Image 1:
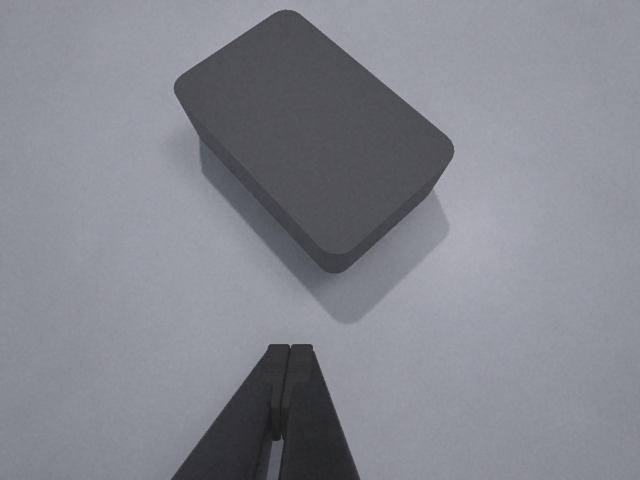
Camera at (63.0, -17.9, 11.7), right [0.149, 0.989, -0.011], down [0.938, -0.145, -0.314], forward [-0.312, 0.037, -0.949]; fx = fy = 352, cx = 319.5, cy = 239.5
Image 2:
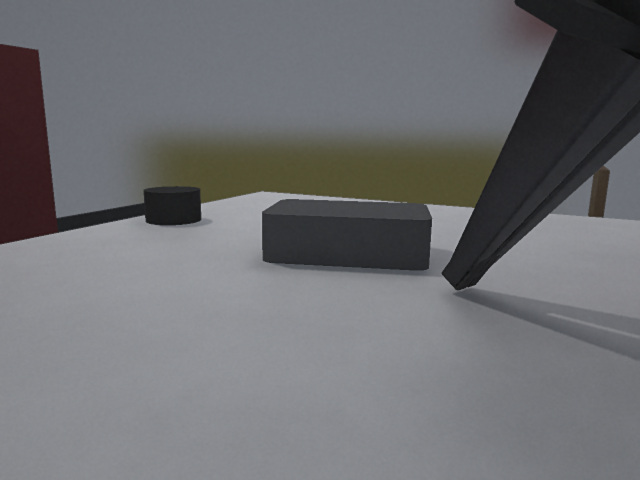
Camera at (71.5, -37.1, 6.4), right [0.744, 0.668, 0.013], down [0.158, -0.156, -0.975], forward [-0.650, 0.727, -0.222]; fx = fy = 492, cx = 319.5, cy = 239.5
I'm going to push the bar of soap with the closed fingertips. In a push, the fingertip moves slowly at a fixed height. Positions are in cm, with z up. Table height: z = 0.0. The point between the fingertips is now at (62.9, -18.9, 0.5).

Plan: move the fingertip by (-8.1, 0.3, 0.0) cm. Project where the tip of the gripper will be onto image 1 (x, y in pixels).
(271, 132)

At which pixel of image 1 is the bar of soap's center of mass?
(310, 138)

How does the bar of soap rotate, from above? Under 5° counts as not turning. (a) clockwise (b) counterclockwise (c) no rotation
a
